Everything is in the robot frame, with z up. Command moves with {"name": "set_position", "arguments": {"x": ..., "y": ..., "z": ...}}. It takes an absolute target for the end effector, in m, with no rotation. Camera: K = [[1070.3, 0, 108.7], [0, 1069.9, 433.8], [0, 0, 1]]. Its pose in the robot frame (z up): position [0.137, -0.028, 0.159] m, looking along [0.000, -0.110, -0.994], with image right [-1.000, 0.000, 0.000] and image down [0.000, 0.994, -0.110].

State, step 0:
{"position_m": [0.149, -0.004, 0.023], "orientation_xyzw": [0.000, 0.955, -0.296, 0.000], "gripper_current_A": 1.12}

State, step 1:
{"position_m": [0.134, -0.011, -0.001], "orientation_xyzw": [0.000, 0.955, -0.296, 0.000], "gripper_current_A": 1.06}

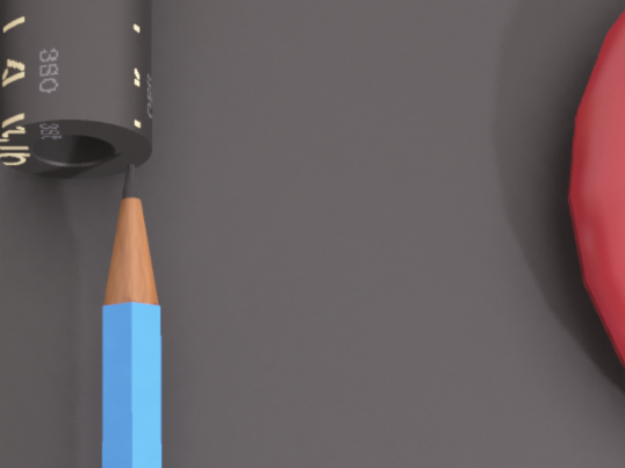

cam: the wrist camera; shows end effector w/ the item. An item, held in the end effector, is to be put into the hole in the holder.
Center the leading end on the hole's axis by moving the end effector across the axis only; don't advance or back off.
{"name": "set_position", "arguments": {"x": 0.143, "y": -0.011, "z": -0.001}}
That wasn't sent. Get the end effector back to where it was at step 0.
{"name": "set_position", "arguments": {"x": 0.149, "y": -0.004, "z": 0.023}}
